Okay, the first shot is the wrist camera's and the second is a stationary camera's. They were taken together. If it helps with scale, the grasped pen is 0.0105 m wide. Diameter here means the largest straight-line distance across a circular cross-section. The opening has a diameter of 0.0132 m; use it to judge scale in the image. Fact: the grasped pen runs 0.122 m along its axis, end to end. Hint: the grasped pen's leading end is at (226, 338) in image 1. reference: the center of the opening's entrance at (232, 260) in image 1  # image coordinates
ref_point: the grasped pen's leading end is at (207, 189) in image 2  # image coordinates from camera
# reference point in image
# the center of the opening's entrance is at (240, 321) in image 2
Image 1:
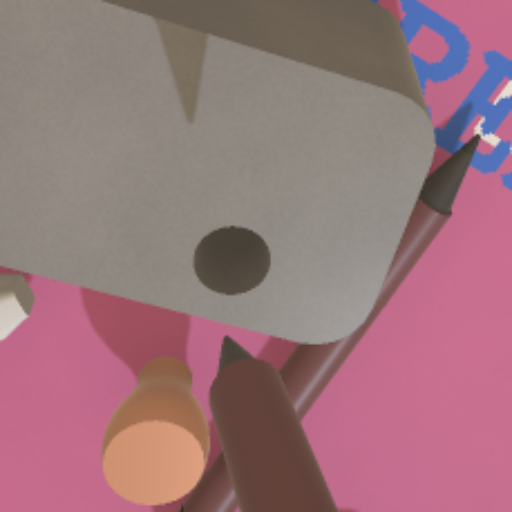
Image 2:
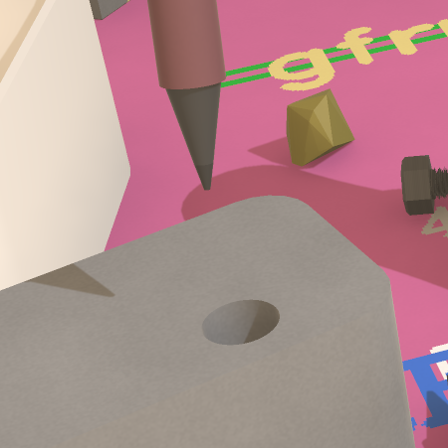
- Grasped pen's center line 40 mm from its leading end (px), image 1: (277, 481)
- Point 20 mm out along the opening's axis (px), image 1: (228, 325)
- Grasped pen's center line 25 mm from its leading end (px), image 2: (186, 34)
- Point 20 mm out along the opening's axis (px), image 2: (218, 220)
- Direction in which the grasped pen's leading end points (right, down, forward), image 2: [0.09, 0.94, 0.32]
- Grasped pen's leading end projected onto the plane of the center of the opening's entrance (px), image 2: (235, 320)
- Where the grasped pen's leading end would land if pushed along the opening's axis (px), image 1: (231, 255)
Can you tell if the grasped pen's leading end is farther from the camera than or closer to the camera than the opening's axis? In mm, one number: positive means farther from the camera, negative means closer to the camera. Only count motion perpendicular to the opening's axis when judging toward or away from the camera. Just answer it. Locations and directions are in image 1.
-1.1
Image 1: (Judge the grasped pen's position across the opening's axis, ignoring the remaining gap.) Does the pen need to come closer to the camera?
No.
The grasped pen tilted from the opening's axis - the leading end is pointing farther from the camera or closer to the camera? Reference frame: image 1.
Farther
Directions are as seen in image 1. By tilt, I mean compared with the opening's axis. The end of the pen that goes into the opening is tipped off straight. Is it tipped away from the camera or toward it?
away
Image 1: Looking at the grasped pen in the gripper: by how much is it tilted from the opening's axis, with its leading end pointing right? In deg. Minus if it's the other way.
-10
